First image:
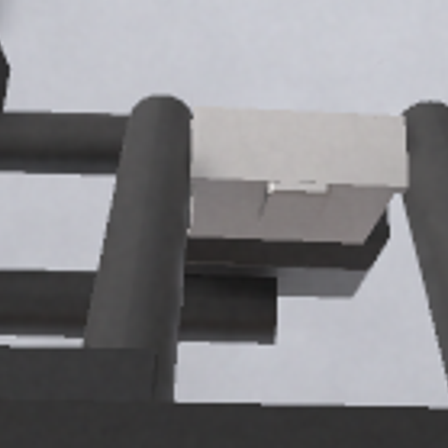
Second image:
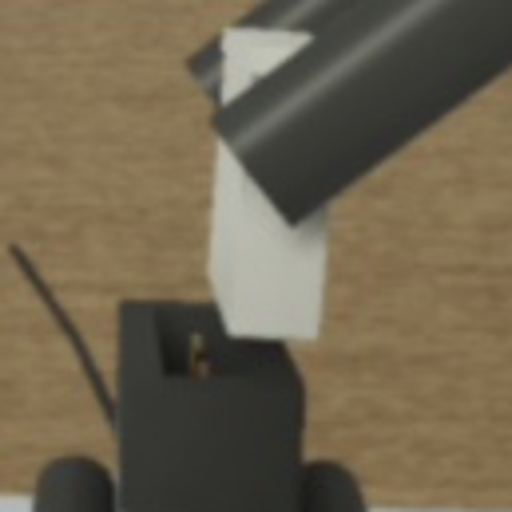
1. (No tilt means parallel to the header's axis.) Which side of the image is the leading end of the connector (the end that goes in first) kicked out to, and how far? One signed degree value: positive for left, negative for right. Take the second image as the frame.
3°

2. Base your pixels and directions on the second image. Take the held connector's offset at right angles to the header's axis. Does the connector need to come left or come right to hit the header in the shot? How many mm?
Left, 4.5 mm

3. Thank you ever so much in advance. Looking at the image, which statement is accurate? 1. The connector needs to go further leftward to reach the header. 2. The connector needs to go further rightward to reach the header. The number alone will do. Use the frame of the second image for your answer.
1

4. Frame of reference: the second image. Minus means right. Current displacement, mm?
-4.5 mm
